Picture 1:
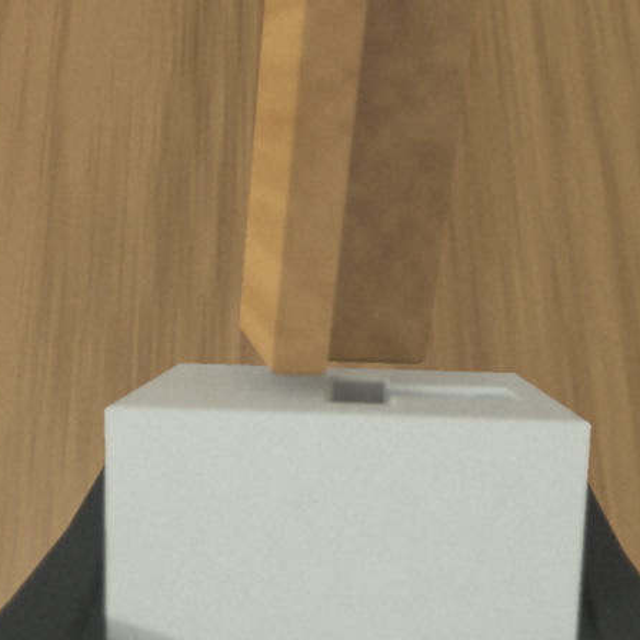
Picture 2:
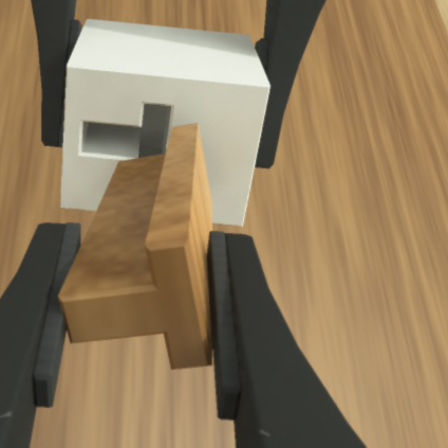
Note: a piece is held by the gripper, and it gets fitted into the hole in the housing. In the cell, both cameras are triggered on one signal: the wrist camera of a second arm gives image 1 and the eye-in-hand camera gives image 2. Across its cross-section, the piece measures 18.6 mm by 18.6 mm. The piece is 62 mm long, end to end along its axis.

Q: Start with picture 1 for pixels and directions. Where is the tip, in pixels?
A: (335, 354)

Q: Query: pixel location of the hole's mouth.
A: (419, 390)

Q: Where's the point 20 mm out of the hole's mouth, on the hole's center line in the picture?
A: (428, 200)

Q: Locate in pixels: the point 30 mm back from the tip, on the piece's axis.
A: (367, 70)

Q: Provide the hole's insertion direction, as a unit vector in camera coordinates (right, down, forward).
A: [-0.02, 0.99, 0.14]

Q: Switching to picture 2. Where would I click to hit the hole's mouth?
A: (124, 142)

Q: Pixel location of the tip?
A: (163, 169)

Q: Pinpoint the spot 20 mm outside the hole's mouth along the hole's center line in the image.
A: (118, 185)

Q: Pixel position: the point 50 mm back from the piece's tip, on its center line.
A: (139, 273)

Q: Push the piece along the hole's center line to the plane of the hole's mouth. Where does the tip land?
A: (163, 162)

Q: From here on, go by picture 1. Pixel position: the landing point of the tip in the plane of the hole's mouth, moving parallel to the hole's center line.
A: (334, 383)

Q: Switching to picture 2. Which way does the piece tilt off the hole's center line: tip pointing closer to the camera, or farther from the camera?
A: Farther

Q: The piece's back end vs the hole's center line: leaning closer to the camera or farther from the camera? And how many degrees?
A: Closer, 9°

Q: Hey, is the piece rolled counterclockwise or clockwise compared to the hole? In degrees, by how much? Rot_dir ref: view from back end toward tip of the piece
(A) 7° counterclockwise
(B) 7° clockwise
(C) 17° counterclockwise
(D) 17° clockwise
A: C

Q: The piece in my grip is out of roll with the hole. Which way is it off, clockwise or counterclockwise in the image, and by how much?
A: Counterclockwise, by 17°.

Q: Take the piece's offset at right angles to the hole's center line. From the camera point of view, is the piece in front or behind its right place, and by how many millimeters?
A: Behind, 4.4 mm

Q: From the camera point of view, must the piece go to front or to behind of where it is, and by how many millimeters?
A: To front, 4.4 mm

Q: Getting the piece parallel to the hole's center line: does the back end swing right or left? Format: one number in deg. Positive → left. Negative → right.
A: -4

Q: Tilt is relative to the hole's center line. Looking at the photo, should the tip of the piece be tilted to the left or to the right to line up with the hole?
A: To the left.

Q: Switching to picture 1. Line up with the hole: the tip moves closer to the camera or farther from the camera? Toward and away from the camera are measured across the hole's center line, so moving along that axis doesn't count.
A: Closer
